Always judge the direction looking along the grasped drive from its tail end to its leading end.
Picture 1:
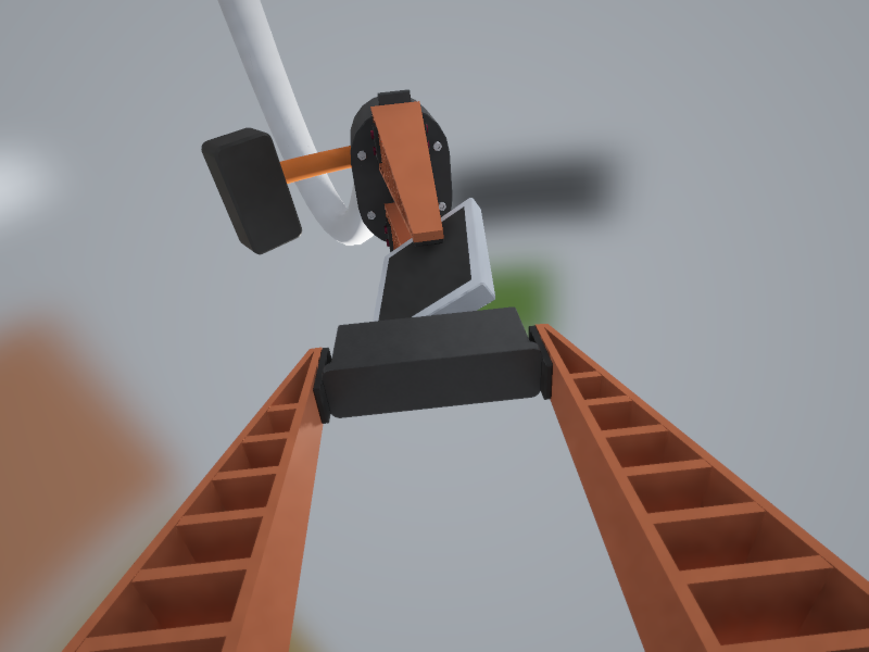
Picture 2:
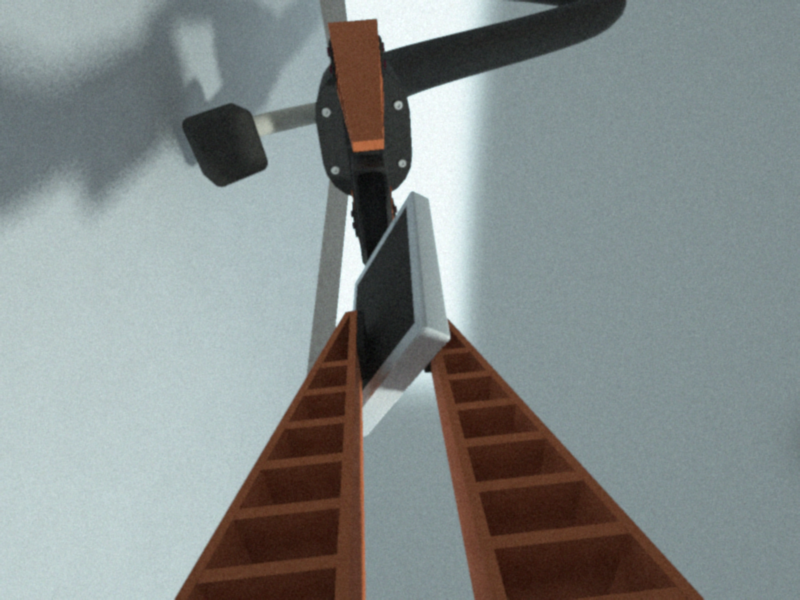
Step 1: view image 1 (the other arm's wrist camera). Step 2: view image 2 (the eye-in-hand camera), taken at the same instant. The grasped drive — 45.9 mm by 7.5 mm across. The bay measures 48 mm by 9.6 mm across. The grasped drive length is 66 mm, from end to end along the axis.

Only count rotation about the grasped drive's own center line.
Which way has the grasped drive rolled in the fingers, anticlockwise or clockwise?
clockwise
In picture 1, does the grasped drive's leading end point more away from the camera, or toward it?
toward
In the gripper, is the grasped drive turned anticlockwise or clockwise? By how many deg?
clockwise, 32°
